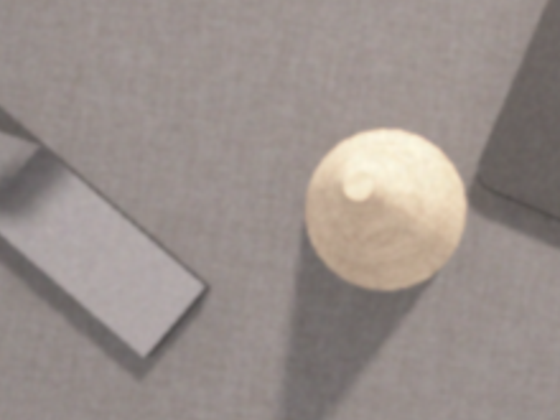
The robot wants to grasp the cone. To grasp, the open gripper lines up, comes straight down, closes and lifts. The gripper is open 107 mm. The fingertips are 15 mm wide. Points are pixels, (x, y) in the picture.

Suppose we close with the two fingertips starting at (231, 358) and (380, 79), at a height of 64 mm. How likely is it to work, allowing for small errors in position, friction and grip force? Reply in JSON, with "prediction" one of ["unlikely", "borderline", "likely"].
{"prediction": "unlikely"}
